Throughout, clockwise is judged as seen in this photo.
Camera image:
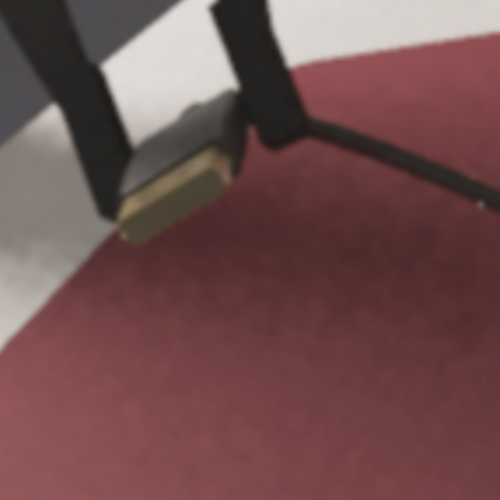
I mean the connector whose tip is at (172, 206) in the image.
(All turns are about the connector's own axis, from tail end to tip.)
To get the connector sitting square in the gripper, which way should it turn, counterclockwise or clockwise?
clockwise
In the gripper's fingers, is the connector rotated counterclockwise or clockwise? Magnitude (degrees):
counterclockwise, 7 degrees
